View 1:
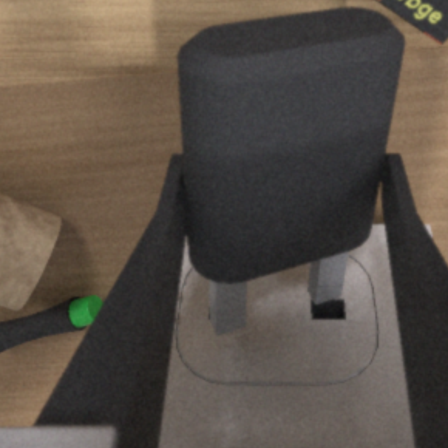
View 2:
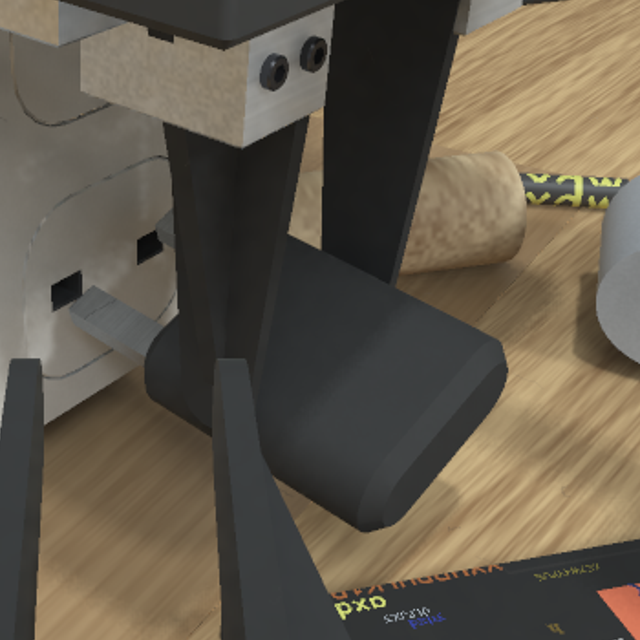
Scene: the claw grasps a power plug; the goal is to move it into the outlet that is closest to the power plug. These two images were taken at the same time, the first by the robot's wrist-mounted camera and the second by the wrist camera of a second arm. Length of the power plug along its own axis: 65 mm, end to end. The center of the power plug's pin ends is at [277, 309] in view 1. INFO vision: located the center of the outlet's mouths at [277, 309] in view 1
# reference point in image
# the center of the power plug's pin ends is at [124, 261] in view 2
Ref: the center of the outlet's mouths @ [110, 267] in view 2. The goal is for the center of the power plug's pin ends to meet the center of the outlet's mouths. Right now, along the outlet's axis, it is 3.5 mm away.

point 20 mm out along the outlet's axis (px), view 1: [276, 251]
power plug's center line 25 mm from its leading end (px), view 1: [283, 223]
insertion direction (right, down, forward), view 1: [0.00, 0.74, 0.67]
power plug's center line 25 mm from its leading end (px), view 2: [236, 324]
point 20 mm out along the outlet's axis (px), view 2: [201, 303]
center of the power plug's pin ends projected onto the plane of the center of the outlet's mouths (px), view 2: [109, 255]
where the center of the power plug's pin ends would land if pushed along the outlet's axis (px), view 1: [277, 318]

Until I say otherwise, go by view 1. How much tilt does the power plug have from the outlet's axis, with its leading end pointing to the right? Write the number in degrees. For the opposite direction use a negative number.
-3

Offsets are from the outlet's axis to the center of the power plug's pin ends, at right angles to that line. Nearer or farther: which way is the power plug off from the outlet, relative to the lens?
Nearer

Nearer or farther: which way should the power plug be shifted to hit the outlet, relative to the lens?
Farther

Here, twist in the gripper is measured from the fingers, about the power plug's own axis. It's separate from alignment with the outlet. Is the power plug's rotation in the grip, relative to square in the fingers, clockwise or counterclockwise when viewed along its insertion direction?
Counterclockwise

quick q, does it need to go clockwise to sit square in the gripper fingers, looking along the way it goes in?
yes

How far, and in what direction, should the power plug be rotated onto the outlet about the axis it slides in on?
23 degrees clockwise

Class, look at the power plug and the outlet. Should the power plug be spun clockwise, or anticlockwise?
clockwise

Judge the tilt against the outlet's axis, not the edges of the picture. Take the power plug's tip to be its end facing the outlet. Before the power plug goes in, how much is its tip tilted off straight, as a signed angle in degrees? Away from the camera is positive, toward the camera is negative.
-6°

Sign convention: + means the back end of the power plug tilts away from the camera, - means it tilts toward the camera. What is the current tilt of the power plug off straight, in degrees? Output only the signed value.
+6
